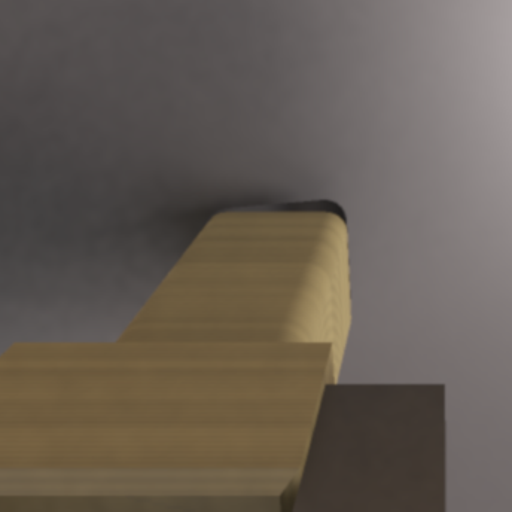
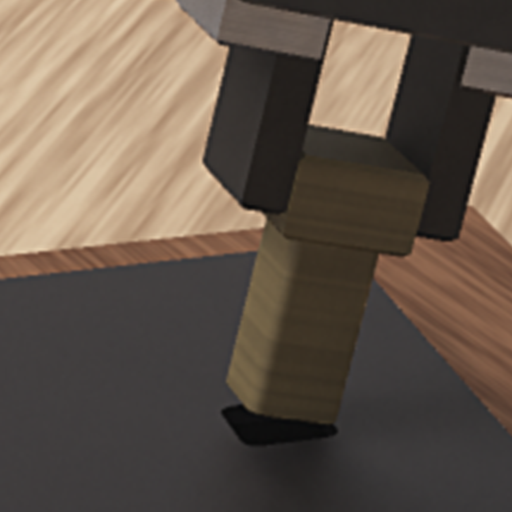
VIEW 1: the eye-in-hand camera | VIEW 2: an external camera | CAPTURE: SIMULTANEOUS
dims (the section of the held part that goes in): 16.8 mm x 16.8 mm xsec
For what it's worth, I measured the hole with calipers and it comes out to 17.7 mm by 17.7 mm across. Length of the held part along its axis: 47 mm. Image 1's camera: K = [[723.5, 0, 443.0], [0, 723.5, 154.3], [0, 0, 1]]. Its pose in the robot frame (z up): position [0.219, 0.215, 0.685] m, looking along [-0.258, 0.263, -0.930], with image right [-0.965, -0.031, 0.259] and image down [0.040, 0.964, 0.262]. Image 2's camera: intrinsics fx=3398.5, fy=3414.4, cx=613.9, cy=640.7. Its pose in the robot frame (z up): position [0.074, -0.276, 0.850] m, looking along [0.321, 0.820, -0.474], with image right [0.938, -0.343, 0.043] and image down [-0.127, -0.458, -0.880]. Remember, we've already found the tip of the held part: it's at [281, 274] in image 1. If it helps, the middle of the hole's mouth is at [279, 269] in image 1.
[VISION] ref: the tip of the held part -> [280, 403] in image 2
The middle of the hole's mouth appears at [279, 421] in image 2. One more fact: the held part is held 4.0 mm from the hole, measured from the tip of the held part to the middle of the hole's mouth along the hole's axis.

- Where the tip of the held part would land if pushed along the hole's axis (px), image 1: [279, 261]
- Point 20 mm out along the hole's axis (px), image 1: [289, 348]
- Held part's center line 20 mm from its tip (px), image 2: [307, 295]
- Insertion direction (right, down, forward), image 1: [-0.26, -0.26, 0.93]
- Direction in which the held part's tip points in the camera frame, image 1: [0.00, -0.31, 0.95]
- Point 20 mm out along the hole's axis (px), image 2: [278, 316]
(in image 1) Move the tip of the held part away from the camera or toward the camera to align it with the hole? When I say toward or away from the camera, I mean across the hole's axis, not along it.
Away
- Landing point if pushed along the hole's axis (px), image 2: [280, 423]
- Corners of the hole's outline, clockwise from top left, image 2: [216, 407], [311, 395], [342, 435], [245, 448]
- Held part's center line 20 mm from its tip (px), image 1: [236, 371]
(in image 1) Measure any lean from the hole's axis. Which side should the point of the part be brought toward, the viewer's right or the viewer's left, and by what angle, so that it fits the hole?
The viewer's left, 15°
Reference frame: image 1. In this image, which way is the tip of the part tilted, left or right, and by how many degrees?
Right, 15 degrees
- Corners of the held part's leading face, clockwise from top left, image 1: [205, 211], [346, 211], [352, 334], [219, 334]
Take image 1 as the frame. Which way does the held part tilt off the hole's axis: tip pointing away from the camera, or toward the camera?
Toward
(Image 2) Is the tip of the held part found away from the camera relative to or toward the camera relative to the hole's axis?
Toward
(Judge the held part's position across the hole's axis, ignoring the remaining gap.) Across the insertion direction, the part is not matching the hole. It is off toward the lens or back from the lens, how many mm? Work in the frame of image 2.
Toward the lens, 1.0 mm.
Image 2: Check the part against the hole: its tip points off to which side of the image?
Left
